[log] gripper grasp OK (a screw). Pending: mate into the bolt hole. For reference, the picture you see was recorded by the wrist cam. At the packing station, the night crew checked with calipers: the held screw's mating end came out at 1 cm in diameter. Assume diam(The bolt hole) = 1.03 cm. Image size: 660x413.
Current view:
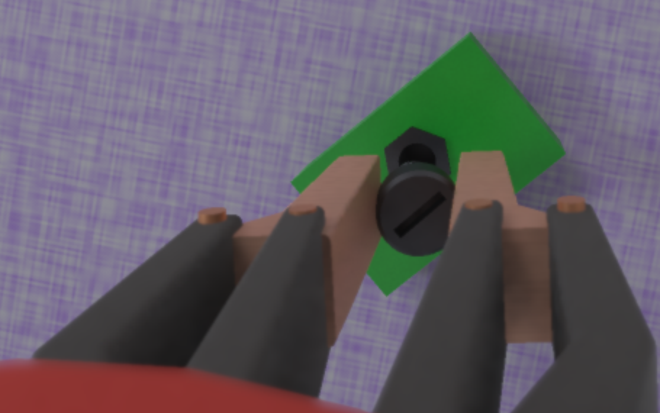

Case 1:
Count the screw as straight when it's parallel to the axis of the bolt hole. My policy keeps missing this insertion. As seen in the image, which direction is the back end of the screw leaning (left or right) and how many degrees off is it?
Right, 7.9 degrees

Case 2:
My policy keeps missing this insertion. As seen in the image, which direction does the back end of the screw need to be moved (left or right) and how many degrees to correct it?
Left, 7.9 degrees

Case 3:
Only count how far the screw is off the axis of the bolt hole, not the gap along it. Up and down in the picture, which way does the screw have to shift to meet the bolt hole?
Up

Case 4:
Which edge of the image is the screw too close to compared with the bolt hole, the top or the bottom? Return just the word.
bottom

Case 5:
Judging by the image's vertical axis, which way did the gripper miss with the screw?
Down
